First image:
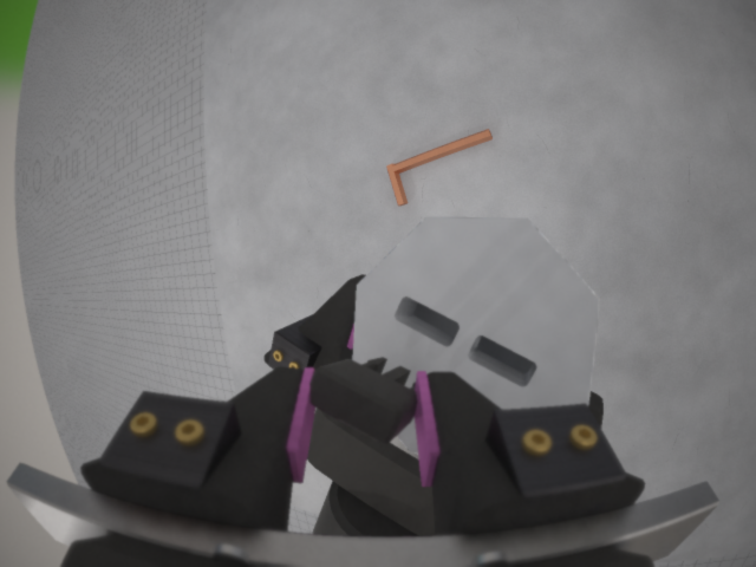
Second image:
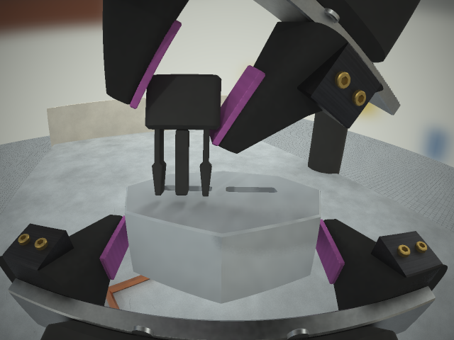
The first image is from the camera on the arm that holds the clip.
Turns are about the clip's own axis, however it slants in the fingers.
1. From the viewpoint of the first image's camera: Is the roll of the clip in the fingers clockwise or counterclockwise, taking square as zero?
clockwise

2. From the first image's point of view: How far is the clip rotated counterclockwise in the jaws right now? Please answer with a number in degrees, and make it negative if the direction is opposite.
-20
